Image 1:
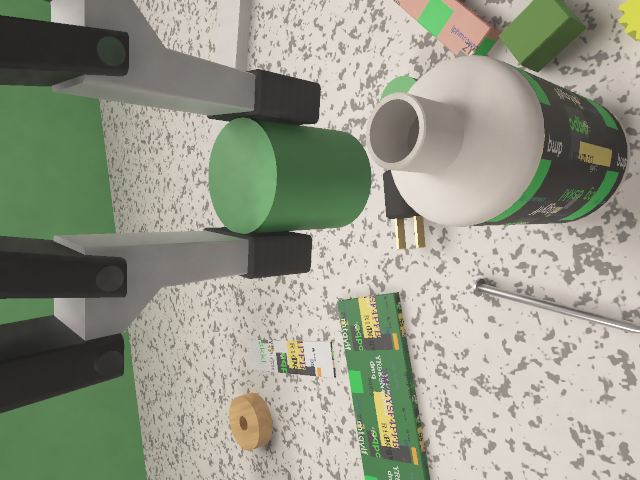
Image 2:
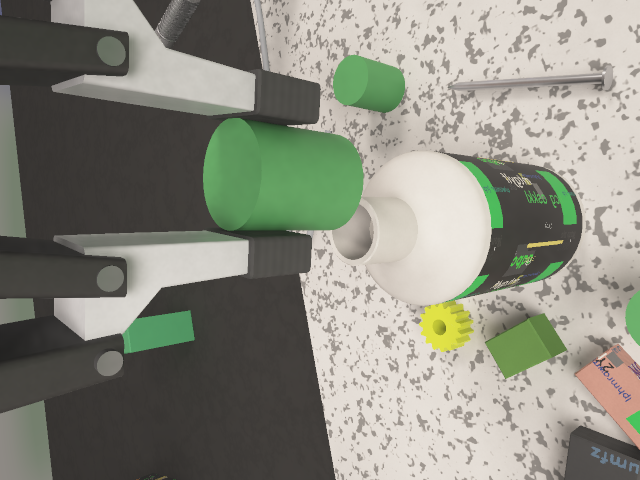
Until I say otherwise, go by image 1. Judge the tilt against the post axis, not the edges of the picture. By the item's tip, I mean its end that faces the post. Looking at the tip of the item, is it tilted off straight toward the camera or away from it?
Away

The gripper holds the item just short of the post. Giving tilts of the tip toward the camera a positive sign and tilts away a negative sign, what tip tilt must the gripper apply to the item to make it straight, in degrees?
+2.2°

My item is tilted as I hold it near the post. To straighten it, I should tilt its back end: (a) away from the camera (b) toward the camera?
a

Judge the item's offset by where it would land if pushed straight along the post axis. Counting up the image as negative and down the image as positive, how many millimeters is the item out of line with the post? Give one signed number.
+14.9 mm

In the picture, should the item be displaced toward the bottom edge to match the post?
No

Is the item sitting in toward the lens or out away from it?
out

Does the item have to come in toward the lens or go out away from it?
in
